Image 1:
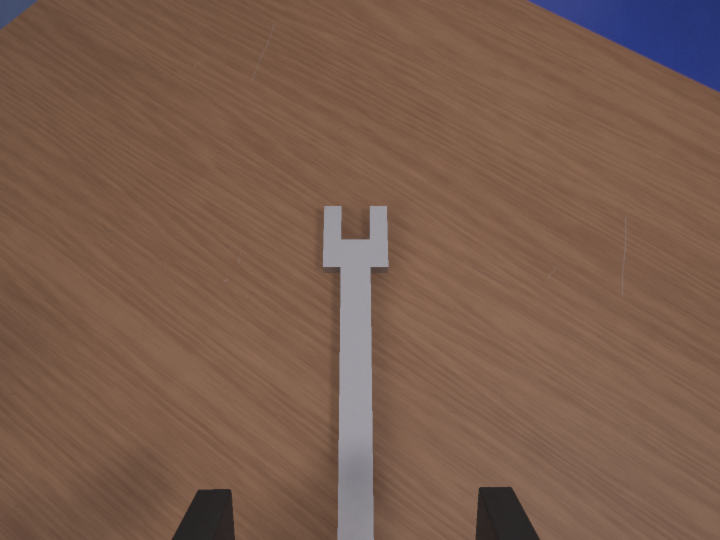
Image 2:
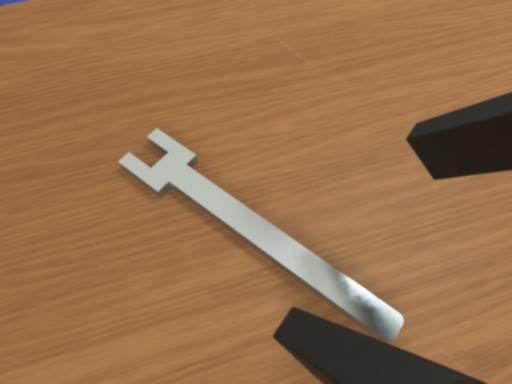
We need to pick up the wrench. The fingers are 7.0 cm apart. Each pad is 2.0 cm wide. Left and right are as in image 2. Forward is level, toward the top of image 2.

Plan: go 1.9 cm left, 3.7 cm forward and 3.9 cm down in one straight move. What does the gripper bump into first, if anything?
Nothing
